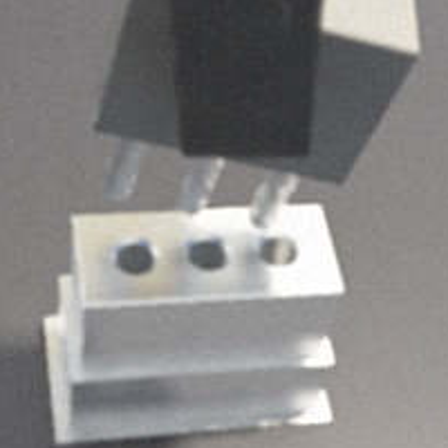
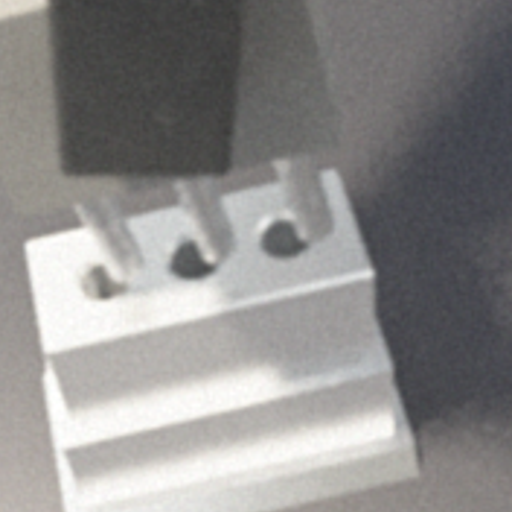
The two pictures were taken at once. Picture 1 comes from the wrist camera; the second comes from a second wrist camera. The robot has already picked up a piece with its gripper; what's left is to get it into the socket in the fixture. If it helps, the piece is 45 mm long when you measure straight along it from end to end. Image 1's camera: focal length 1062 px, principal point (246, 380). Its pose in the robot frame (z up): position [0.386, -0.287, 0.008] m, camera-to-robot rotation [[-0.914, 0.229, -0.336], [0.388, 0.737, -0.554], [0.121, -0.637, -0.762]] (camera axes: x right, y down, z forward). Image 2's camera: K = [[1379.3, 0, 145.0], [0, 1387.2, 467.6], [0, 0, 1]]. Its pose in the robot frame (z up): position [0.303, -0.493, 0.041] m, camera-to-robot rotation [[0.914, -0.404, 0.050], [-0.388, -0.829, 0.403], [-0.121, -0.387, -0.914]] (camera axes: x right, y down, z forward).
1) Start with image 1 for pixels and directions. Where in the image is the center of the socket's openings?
(208, 252)

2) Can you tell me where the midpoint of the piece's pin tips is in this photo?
(189, 204)

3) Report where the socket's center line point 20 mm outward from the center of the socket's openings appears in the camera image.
(224, 168)

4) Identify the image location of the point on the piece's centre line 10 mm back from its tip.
(206, 163)

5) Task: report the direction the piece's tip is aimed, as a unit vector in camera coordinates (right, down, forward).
[-0.30, 0.48, 0.82]

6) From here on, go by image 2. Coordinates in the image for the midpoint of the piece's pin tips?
(219, 246)

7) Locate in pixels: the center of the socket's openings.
(193, 256)

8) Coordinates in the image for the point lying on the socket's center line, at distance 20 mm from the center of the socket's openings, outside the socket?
(173, 146)

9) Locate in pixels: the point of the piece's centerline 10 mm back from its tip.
(197, 191)

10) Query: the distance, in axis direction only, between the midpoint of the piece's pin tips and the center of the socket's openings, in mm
6.5

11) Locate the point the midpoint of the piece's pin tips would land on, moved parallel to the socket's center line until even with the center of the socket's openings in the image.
(224, 279)

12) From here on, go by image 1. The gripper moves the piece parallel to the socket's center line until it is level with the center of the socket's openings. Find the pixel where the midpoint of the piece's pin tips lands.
(185, 230)

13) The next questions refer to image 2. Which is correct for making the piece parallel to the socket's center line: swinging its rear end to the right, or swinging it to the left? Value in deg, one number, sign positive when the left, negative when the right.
-8.8

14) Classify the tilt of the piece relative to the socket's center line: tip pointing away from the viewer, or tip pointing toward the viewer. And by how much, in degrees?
2.5 deg toward

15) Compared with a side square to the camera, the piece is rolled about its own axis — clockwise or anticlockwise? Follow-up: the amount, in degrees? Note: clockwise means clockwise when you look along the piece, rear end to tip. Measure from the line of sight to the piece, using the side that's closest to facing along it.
15.0 deg clockwise

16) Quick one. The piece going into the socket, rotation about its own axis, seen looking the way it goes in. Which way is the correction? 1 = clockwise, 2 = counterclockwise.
2

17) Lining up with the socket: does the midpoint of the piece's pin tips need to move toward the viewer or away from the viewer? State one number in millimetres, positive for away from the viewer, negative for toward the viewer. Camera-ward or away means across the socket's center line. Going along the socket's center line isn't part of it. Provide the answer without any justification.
+4.6

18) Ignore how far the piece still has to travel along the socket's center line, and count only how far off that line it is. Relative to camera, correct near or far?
Far
